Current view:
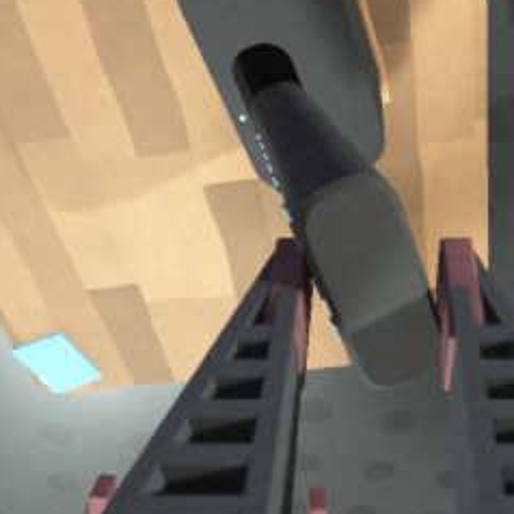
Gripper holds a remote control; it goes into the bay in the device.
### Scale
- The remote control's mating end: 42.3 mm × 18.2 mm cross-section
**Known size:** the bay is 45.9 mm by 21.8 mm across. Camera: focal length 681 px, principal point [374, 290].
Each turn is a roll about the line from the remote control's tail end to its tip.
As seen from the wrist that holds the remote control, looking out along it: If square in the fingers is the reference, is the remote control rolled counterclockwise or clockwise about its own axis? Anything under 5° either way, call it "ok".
Counterclockwise

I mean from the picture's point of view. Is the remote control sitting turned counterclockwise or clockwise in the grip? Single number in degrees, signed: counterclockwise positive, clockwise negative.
19

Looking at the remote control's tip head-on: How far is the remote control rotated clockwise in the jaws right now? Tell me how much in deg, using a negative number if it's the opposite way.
19

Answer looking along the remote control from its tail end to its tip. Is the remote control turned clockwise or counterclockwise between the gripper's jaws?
Counterclockwise
